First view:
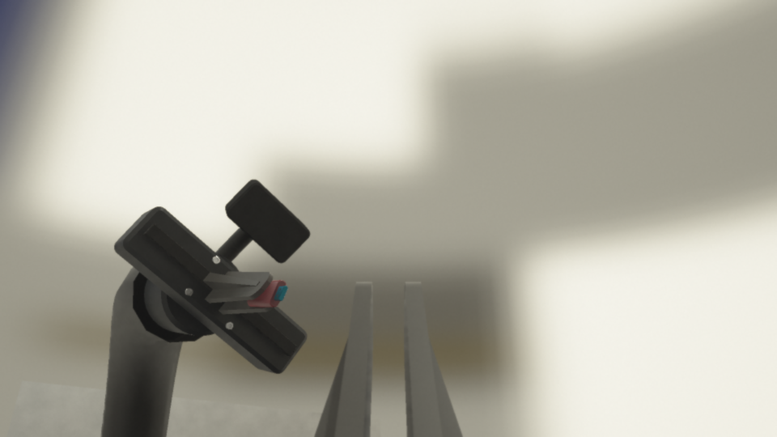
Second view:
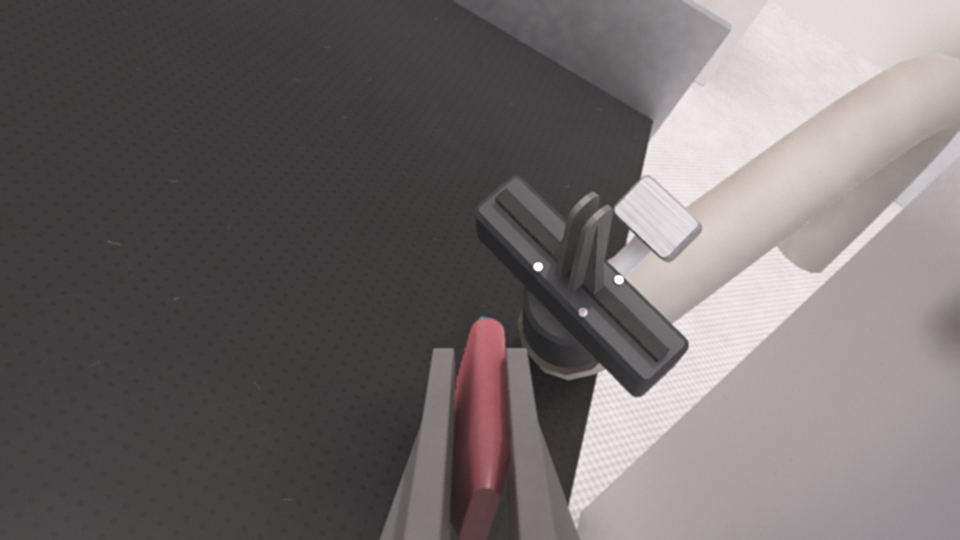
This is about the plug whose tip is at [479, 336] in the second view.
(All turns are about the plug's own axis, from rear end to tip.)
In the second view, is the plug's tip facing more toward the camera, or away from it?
away

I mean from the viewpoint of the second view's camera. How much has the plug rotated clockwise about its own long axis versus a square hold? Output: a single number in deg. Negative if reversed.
15

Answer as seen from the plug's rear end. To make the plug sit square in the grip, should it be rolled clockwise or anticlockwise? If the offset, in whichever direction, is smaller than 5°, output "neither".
anticlockwise
